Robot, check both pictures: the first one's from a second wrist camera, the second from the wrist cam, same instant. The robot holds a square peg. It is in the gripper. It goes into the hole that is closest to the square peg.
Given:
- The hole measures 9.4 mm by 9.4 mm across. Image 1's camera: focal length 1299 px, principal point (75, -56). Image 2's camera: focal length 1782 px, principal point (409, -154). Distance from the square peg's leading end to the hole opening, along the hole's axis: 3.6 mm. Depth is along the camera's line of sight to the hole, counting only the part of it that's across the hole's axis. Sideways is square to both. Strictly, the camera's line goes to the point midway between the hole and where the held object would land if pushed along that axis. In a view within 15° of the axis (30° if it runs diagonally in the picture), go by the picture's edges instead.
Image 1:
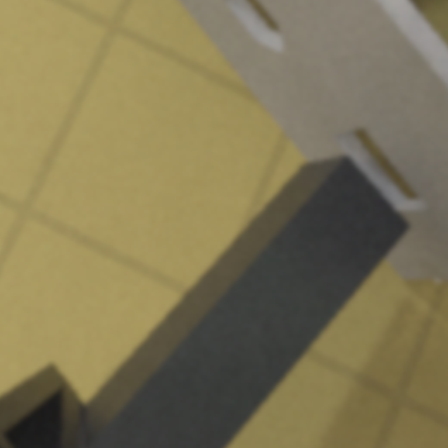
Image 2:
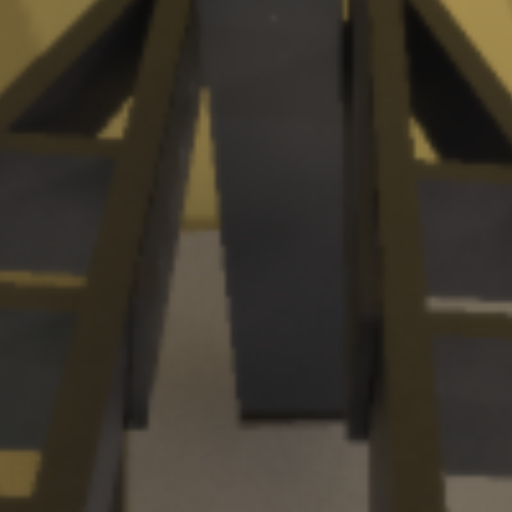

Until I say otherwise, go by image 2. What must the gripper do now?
Swing the square peg's tail end 4° to the right and 10° away from the viewer, pivoting on its tip. Twist it 6° anticlockwise, as seen from its tail end. Move the square peg 1 mm away from the viewer. Then slide it straight in.
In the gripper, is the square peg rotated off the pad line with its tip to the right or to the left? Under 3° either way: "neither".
right
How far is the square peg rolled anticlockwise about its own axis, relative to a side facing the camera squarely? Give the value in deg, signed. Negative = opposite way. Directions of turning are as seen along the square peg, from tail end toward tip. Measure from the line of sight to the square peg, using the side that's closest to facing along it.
-5
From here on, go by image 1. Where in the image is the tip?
(355, 193)
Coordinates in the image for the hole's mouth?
(378, 170)
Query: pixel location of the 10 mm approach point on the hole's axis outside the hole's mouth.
(301, 237)
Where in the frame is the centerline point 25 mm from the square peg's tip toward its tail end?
(183, 391)
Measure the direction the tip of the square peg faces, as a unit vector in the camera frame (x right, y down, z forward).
[0.68, -0.61, 0.39]
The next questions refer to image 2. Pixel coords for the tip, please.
(296, 363)
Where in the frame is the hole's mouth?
(292, 382)
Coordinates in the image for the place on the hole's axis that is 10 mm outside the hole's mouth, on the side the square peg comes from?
(299, 294)
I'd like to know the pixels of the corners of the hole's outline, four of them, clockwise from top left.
(233, 342), (343, 338), (354, 425), (238, 429)
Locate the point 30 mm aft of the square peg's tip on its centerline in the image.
(281, 120)
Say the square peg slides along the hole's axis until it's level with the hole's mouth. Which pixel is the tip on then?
(293, 394)
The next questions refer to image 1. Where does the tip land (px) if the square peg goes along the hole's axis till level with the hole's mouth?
(383, 170)
